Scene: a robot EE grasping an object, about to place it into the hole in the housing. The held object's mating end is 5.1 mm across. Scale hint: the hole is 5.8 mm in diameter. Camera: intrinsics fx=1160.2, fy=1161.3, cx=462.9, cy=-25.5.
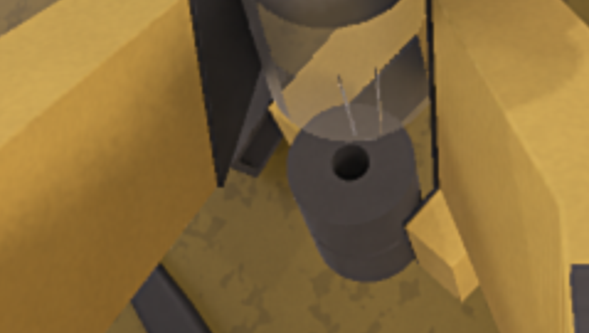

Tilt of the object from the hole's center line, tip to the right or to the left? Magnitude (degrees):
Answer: Left, 2°
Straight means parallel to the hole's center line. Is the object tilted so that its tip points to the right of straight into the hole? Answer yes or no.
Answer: no
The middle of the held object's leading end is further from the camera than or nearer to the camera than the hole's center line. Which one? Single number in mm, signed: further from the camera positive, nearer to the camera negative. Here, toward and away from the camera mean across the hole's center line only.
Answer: -2.2
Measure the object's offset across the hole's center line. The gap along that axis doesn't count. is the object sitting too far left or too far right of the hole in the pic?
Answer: too far right
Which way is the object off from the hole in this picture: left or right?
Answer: right
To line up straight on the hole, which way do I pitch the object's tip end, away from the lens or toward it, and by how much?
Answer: Away from the lens, 6°
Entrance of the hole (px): (350,162)
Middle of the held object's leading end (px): (367,127)
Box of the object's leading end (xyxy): [353, 114, 382, 141]
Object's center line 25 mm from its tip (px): (348,25)
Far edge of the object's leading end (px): (364,115)
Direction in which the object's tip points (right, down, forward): [0.03, 0.60, 0.80]
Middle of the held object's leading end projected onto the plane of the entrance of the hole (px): (377,169)
